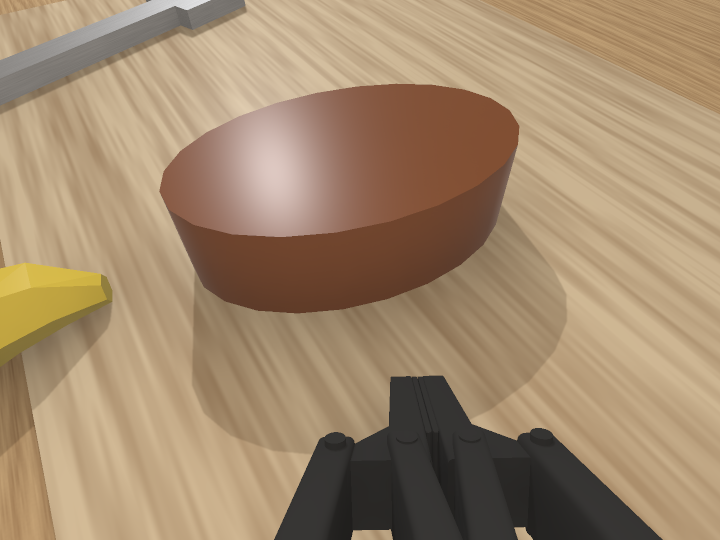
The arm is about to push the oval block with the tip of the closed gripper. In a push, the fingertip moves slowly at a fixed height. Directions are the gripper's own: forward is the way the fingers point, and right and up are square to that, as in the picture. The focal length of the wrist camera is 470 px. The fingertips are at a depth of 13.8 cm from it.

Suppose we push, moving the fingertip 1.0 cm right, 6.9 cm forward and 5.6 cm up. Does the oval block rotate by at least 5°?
Yes.

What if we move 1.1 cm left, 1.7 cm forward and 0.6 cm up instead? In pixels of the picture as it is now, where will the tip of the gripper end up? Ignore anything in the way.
(377, 360)

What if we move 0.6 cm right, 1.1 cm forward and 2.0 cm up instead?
(432, 325)
